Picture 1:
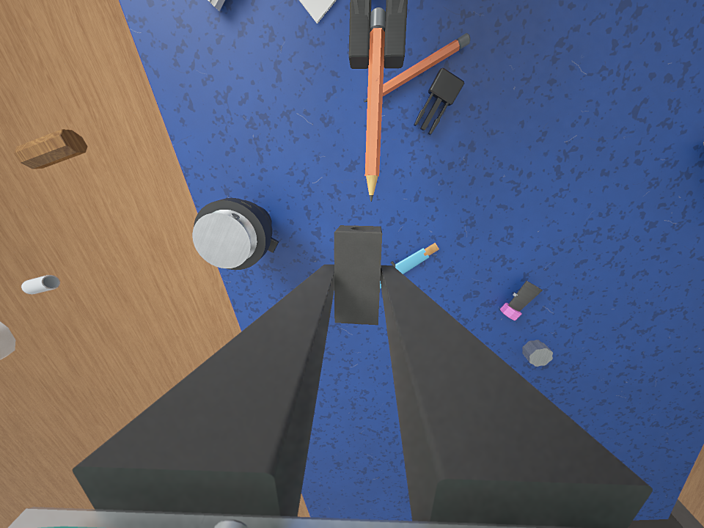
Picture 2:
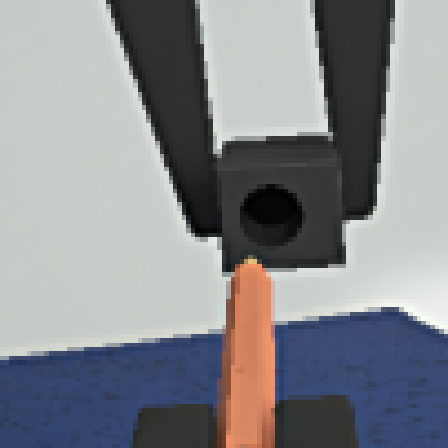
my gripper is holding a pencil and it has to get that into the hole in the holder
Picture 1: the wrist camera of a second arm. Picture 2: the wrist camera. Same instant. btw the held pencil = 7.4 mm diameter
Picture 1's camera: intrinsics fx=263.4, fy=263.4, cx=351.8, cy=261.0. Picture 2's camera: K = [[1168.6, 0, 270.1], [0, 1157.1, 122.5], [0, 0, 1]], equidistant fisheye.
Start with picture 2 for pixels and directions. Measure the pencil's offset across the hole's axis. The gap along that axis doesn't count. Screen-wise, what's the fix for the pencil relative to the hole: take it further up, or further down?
Take it further up on the screen.
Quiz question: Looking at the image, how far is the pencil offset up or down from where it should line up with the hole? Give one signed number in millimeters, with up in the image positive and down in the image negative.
-5.2 mm
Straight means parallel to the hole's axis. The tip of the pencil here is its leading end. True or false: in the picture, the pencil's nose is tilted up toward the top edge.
True
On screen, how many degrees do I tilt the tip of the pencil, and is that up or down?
6.4°, down
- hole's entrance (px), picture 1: [362, 228]
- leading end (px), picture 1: [371, 201]
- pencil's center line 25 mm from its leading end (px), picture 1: [373, 151]
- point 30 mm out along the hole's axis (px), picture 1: [363, 167]
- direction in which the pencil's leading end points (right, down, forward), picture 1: [-0.03, 0.99, 0.17]
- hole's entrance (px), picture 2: [271, 216]
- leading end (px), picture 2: [251, 258]
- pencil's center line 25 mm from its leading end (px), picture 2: [249, 307]
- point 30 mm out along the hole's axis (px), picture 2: [272, 247]
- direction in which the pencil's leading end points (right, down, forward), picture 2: [-0.01, -0.20, 0.98]
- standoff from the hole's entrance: 13.7 mm
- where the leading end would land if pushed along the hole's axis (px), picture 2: [252, 243]
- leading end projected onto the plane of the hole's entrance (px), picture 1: [370, 227]
